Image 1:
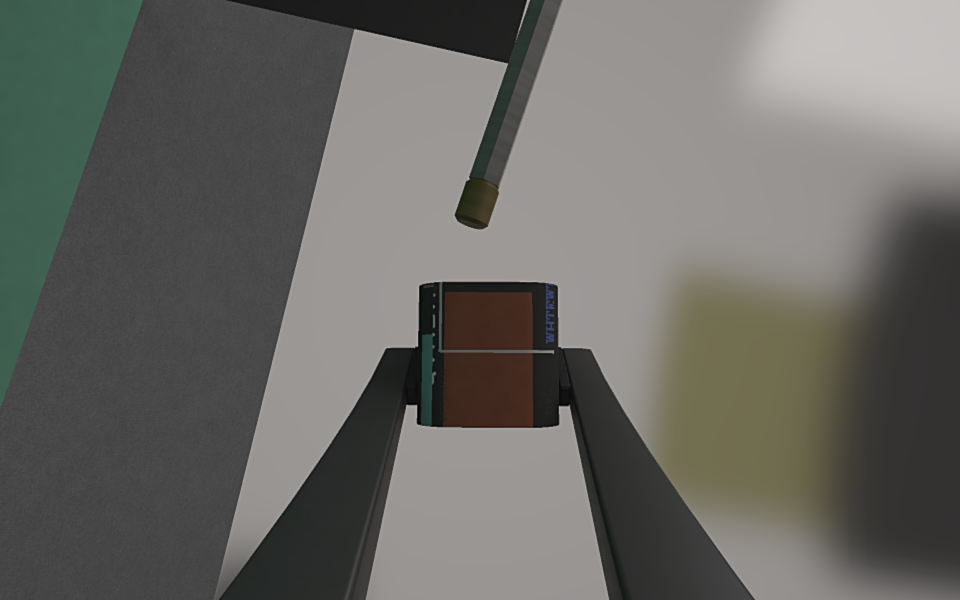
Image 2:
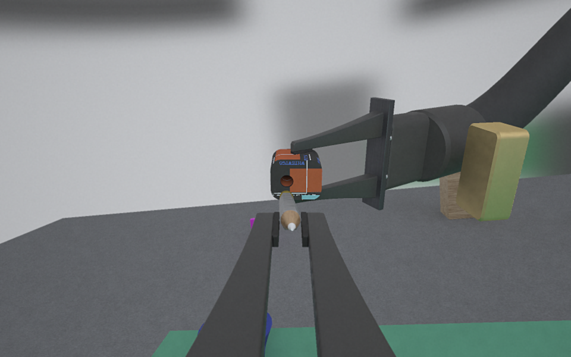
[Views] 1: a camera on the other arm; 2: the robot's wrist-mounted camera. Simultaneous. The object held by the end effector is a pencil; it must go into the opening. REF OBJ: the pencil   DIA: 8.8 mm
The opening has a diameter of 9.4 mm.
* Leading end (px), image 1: (469, 224)
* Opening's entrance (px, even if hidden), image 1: (486, 295)
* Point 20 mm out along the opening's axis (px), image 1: (486, 216)
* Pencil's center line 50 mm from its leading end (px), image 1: (532, 41)
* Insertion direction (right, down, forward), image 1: [-0.01, 0.99, -0.11]
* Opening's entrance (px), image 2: (286, 181)
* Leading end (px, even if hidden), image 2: (286, 197)
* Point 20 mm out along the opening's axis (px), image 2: (286, 192)
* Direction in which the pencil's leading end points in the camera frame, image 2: [-0.02, -0.04, 1.00]
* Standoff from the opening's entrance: 17.9 mm
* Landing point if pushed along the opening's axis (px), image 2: (286, 186)
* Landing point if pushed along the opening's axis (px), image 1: (469, 295)
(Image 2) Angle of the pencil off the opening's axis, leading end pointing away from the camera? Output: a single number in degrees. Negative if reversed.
18
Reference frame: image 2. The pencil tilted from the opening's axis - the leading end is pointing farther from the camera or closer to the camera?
Farther
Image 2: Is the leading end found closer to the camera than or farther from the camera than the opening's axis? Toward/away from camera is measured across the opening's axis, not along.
Farther
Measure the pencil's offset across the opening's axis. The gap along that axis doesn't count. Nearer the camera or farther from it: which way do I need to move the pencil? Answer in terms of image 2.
Nearer the camera.
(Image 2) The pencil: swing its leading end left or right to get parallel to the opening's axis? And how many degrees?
Right, 1°
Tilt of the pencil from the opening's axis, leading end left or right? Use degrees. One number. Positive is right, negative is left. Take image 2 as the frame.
-1
